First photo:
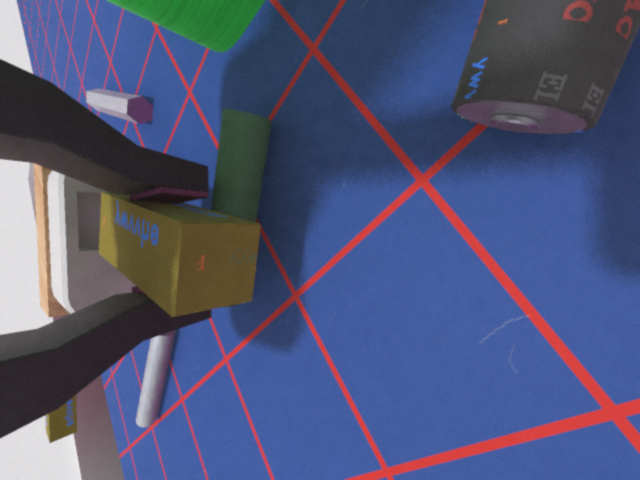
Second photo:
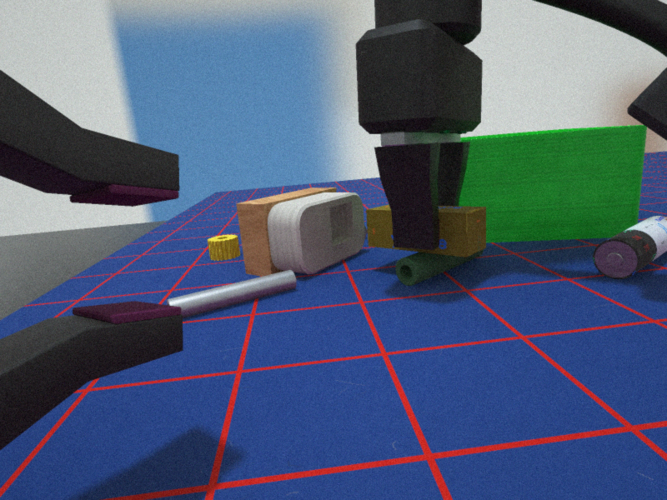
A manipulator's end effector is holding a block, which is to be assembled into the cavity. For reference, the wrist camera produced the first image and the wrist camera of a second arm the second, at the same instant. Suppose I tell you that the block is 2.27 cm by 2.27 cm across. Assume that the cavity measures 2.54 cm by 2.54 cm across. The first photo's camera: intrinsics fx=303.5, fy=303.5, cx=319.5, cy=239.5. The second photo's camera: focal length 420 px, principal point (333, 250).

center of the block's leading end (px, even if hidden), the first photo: (134, 223)
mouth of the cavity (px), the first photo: (112, 221)
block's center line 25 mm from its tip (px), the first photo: (159, 236)
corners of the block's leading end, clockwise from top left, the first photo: (102, 193), (165, 198), (161, 249), (99, 252)
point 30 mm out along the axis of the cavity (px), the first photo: (137, 224)
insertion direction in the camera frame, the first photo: [-0.76, -0.08, 0.64]
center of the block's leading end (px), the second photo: (378, 224)
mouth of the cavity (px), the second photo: (342, 223)
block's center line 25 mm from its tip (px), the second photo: (412, 227)
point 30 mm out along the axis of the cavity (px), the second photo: (381, 225)
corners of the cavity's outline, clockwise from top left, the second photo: (329, 207), (351, 201), (354, 237), (332, 246)
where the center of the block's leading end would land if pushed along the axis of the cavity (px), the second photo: (342, 223)
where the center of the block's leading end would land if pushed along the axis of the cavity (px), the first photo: (112, 221)

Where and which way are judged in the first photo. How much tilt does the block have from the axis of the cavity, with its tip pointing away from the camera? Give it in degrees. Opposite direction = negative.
0

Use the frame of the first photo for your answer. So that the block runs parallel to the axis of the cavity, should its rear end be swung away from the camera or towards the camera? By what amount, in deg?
0°

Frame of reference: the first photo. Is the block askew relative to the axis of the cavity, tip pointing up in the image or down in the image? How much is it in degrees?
7° up

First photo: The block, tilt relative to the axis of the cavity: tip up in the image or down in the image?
up
